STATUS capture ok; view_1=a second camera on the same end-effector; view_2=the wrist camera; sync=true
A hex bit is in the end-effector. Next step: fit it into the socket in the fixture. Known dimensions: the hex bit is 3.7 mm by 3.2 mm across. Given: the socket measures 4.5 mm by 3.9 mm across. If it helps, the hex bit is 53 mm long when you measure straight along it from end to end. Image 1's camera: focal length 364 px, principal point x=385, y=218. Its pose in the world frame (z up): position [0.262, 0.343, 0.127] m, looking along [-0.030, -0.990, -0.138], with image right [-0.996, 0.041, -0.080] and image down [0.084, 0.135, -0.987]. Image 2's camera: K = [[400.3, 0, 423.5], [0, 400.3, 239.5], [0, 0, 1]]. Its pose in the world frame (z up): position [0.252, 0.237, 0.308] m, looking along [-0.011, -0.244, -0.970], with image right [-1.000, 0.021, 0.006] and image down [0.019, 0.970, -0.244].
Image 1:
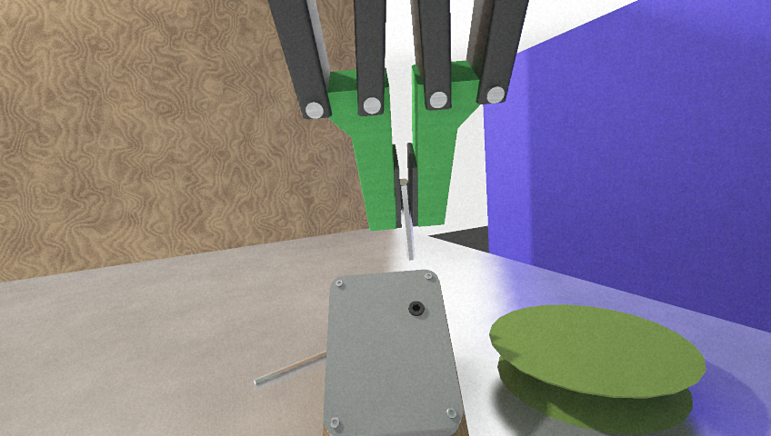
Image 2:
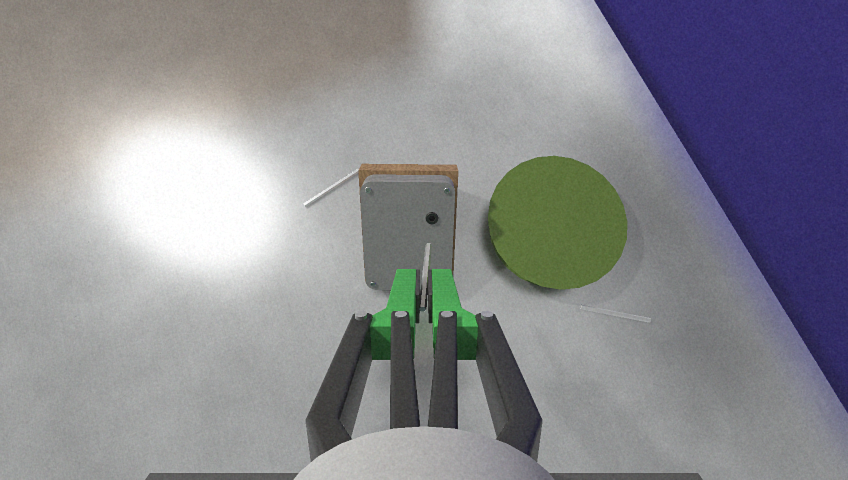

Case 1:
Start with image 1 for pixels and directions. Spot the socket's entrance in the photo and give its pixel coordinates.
x=416, y=307

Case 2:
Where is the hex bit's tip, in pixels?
x=411, y=257

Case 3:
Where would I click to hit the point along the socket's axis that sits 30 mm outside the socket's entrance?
x=416, y=276

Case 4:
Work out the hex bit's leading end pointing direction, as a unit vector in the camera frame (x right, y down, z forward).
[0.11, 0.56, 0.82]

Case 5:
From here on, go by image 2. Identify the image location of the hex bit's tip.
x=428, y=245

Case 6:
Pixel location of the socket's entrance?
x=431, y=218

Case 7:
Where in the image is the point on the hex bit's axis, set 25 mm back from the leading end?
x=426, y=272

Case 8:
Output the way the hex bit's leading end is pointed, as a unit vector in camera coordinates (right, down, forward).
[0.06, -0.55, 0.83]

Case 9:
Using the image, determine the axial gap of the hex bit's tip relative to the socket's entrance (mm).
43.2

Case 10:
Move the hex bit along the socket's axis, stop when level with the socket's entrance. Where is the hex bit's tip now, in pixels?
x=428, y=216

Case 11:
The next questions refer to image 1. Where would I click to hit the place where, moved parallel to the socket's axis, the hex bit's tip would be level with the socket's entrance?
x=411, y=305

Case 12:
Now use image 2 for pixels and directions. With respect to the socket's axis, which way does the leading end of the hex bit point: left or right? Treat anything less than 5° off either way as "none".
none

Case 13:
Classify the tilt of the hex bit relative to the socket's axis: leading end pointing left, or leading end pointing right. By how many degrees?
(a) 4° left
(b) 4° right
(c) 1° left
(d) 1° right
b

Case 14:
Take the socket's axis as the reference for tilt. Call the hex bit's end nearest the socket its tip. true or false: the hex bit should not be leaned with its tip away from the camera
false

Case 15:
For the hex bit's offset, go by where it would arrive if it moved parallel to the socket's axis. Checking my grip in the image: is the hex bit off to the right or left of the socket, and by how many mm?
Left, 2.5 mm

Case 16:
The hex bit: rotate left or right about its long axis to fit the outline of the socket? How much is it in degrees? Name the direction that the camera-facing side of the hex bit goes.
Can't tell exactly from this view: probably between 8° left and 30° right. A closer look or another angle would help.

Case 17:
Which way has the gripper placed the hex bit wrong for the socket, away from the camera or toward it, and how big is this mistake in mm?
Toward the camera, 1.7 mm.

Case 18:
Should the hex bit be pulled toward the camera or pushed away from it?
pushed

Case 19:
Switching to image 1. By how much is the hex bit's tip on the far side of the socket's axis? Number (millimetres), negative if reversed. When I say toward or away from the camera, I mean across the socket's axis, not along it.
1.2
